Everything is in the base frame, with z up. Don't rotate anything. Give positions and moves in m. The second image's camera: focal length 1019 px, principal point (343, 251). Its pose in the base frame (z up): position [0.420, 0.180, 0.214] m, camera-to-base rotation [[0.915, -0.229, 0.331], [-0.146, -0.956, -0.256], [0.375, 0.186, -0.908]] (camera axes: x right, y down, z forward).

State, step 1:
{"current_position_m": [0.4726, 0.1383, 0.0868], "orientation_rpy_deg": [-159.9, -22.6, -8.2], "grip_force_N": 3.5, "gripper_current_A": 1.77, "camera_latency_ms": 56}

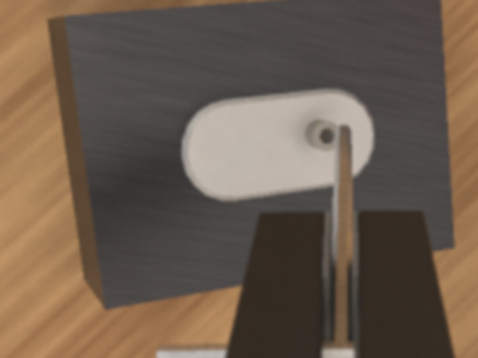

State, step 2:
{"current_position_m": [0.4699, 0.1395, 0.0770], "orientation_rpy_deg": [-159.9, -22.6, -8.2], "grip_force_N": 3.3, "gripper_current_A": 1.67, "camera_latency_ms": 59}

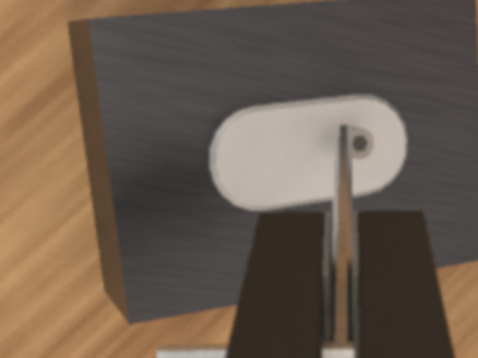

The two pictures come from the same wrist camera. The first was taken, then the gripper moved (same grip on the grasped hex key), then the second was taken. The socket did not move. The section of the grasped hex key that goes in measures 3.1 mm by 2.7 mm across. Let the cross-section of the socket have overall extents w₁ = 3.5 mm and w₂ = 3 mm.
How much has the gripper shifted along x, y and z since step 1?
[-0.0027, 0.0012, -0.0098]
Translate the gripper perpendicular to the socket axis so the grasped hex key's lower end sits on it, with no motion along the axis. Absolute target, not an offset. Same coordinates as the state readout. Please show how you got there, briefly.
Now at [0.4699, 0.1395, 0.0770]
Move by [0.0031, -0.0032, 0.0000]
x: 0.4699 + 0.0031 = 0.4730
y: 0.1395 - 0.0032 = 0.1363
z: 0.0770 + 0.0000 = 0.0770
Final answer: [0.4730, 0.1363, 0.0770]
